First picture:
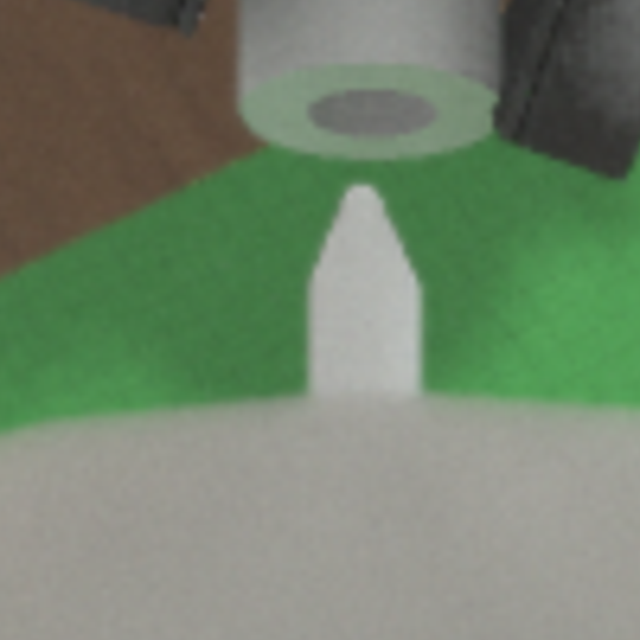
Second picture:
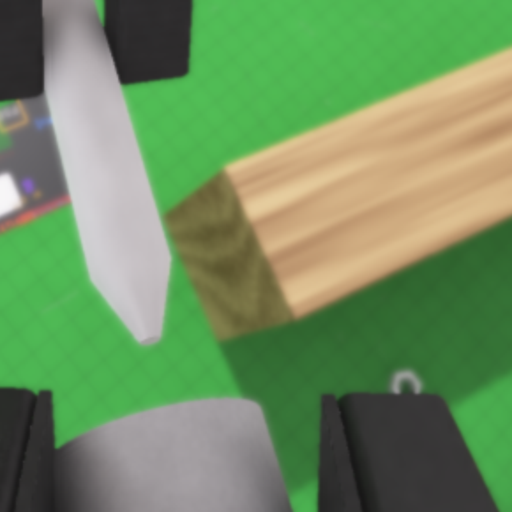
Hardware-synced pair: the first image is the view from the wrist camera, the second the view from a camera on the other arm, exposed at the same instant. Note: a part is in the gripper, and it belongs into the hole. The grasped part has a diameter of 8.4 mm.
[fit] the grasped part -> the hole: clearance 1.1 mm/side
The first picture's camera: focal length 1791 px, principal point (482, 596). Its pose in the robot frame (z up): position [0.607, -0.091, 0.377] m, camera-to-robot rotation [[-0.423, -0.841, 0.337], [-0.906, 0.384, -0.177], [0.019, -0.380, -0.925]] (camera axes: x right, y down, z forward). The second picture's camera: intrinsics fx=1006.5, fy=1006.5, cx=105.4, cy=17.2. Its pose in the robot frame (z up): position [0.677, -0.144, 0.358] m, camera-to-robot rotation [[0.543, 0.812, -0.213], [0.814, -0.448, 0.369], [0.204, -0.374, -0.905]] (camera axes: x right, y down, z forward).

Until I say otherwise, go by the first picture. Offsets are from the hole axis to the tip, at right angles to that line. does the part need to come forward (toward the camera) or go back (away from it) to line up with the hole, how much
back, 4.5 mm
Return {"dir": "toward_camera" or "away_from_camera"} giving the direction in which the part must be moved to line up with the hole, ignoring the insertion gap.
{"dir": "away_from_camera"}
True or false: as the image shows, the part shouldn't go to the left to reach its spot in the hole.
True
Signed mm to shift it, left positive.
-0.9 mm
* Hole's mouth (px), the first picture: (372, 114)
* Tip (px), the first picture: (361, 190)
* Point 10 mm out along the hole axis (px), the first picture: (374, 235)
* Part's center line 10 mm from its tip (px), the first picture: (364, 316)
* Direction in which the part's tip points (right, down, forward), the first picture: [-0.03, -0.99, 0.10]
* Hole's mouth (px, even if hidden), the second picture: (154, 439)
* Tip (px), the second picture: (150, 341)
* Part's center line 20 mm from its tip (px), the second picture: (102, 161)
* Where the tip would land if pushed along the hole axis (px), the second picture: (171, 423)
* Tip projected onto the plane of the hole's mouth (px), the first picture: (360, 93)
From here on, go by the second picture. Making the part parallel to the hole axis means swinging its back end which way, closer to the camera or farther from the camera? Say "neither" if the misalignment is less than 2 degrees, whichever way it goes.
neither
